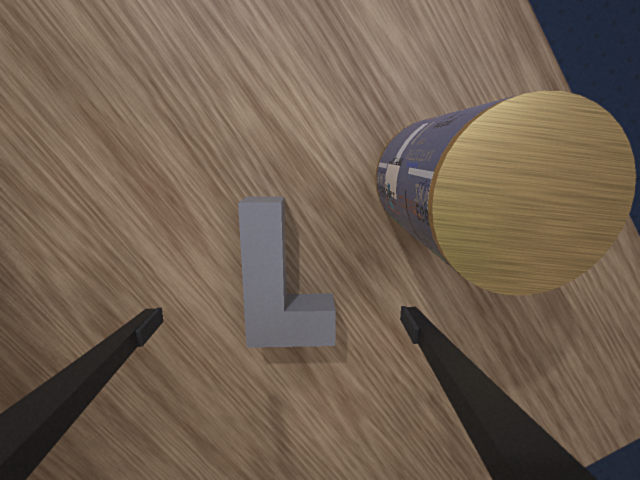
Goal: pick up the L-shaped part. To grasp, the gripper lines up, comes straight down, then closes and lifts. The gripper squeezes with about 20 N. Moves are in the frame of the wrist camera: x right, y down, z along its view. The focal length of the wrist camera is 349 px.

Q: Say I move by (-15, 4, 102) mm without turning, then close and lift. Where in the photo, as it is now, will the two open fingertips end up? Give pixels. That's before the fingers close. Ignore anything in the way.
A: (208, 288) and (345, 287)

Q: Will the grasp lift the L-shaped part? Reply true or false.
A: true

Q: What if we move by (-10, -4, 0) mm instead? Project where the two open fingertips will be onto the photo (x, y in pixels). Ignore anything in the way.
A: (137, 303) and (375, 301)

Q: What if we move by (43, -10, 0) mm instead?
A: (272, 288) and (507, 287)

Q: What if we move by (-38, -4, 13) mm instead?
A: (90, 299) and (308, 298)

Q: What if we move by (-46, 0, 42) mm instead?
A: (110, 296) and (293, 295)

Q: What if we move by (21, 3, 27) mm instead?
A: (234, 309) and (431, 308)

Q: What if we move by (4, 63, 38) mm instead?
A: (205, 424) and (391, 421)

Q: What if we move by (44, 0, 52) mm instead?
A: (288, 293) and (458, 292)

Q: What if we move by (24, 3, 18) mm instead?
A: (235, 311) and (444, 310)
